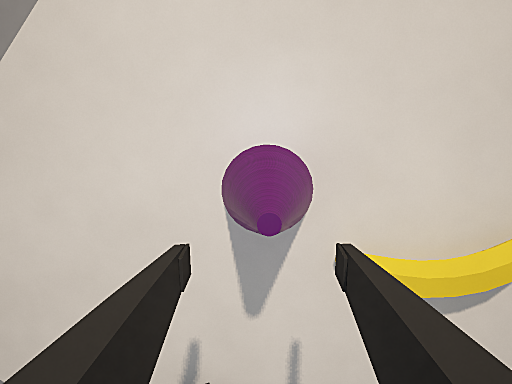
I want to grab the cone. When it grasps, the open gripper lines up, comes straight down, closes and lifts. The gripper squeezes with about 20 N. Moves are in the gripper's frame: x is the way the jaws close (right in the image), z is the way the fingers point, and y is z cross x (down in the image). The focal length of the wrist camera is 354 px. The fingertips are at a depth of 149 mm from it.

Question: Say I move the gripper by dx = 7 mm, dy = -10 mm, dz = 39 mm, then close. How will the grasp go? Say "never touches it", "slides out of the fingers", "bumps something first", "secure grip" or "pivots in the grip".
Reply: secure grip

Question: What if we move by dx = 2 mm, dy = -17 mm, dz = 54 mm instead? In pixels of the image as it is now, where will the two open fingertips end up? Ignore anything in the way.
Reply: [210, 190] and [320, 189]

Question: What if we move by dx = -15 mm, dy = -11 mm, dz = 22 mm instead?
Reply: [166, 218] and [294, 218]
